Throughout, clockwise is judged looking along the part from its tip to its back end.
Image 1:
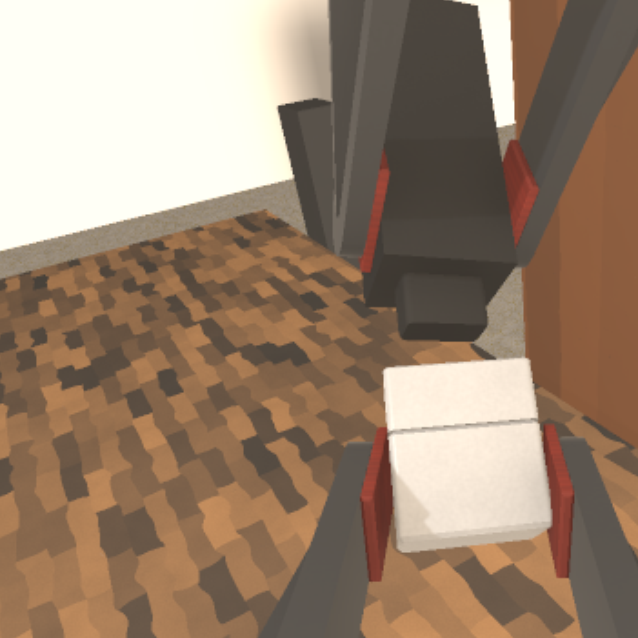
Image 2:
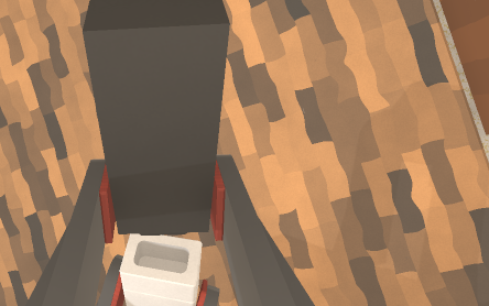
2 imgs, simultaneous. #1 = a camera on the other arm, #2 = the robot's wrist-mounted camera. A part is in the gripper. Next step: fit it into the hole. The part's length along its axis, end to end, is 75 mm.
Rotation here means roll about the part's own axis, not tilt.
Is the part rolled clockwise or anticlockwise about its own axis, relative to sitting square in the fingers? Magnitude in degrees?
0°
